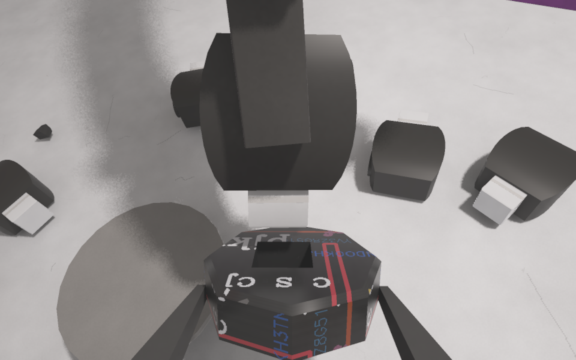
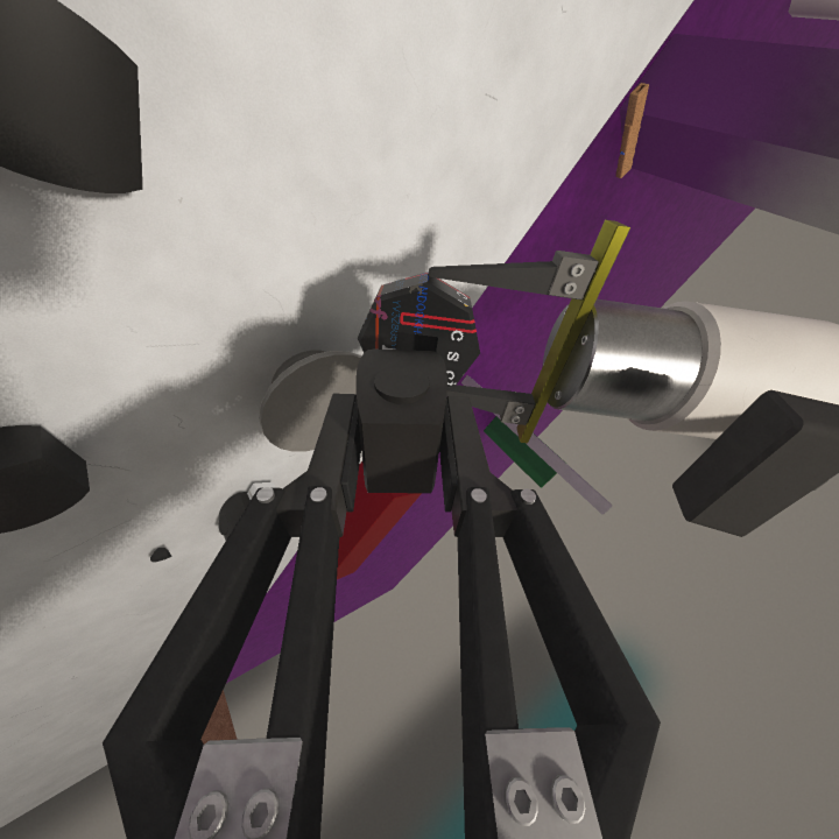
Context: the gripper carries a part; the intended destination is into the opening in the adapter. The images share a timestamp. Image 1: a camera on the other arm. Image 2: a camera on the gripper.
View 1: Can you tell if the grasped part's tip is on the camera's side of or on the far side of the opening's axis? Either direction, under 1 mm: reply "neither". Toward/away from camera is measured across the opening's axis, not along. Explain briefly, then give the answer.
View 1: tip at [277, 215], opening at [283, 253]
View 2: tip at [402, 367], opening at [415, 353]
Let g be the gap along the axis, d the offset away from view 1's camera, and s the offset to the right in view 1
s ≈ -2.0 mm
In view 1 it looks 14.1 mm out along the axis: 0.9 g + 0.45 d = 14.1
In view 2 it looks -5.9 mm across the axis (right is positive): -1.0 d - 0.02 s = -5.9
Solving: g = 12.7 mm, d = 5.9 mm
Answer: Far side
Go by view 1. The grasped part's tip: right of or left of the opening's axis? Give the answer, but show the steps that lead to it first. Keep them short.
Tip at [277, 215], opening at [283, 253]
Gap along the axis ≈ 12.7 mm
Pushed straight in, it lands at [277, 246]
Its miss has a component of 5.2 px left
Scale that way ≈ 2.62 px/mm
Offset = 5.2 / 2.62 = 2.0 mm
Answer: Left
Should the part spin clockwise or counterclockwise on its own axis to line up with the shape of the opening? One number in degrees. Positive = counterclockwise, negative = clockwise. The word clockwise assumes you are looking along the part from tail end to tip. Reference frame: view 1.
-4
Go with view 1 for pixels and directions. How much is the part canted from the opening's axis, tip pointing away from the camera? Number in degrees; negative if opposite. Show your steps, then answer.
Tip at [277, 215]
20 mm back along its center line: [277, 165]
If it were straight, that would be at [277, 164]
The difference has a component of 0.9 px towards the camera
At about 0.59 px/mm, that's 0.9 / 0.59 = 1.5 mm
Its tail end leans asin(1.5 / 20) = 4° that way, so its tip points away from the camera
Answer: 4
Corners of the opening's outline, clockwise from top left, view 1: [257, 241], [310, 241], [313, 267], [251, 267]
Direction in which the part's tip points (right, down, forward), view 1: [-0.01, 0.95, 0.33]
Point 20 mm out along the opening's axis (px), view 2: [413, 373]
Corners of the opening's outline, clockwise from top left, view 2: [397, 332], [438, 337], [432, 372], [394, 367]
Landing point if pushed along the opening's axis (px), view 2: [404, 355]
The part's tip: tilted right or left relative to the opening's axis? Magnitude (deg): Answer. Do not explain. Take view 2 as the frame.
Left, 4°
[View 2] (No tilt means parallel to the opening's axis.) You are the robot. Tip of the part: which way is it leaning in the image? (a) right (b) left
b
